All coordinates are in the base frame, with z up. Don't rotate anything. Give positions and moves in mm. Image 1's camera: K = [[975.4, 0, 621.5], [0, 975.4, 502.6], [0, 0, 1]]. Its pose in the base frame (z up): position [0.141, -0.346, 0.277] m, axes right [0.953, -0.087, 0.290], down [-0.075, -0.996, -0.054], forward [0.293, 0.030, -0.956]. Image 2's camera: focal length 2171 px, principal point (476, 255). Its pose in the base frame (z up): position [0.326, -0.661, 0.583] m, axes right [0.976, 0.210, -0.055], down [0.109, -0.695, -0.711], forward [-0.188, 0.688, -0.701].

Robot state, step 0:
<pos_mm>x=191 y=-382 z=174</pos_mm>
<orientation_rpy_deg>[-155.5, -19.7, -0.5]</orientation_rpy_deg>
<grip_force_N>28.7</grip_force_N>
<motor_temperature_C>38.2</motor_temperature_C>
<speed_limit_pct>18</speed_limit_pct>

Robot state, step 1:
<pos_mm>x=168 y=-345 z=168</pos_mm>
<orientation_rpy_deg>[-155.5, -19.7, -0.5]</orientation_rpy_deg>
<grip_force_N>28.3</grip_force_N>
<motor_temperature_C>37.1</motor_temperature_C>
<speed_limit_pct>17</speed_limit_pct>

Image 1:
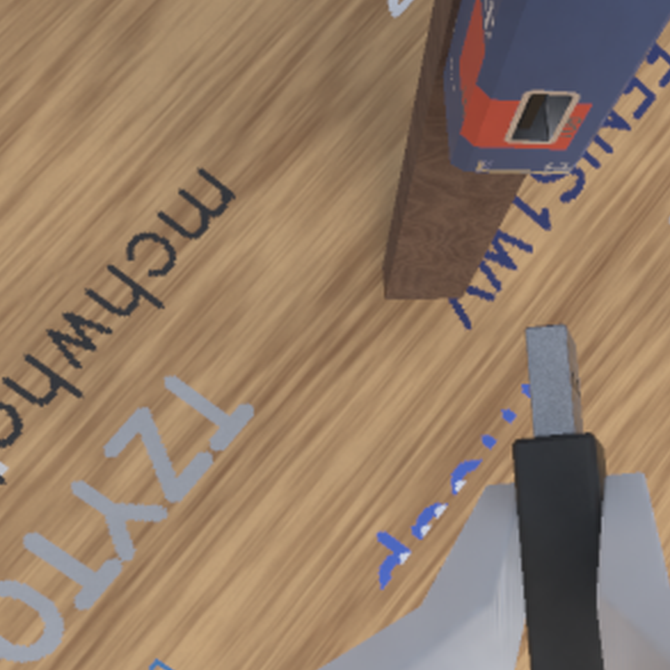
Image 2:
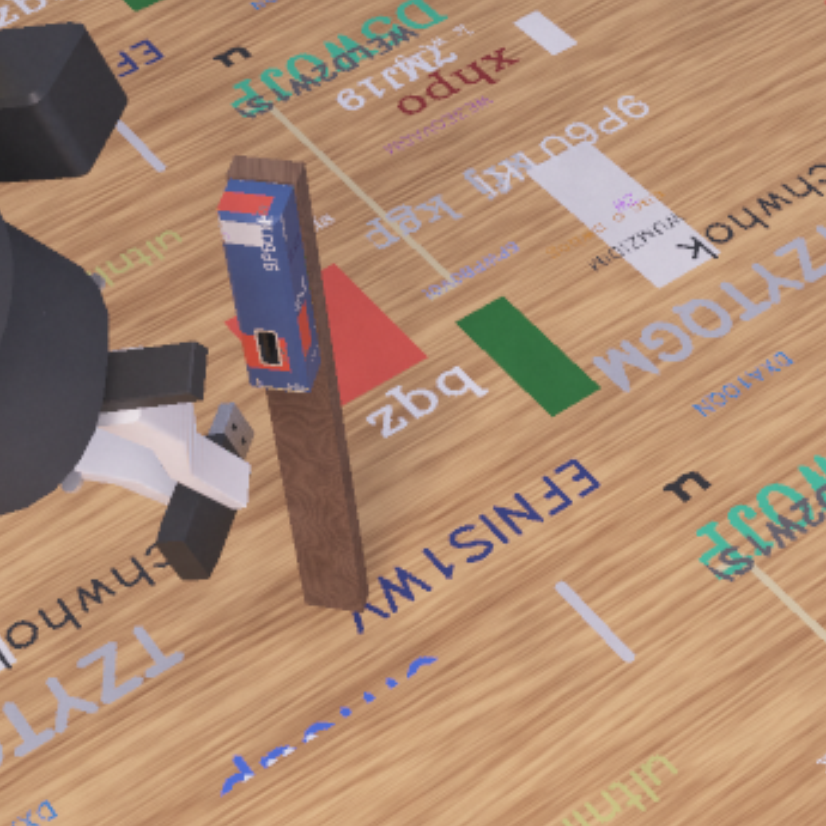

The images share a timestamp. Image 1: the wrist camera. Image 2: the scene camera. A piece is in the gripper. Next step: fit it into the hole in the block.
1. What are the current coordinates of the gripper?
x=168 y=-345 z=168
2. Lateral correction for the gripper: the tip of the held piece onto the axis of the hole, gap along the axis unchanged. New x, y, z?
x=169 y=-345 z=168
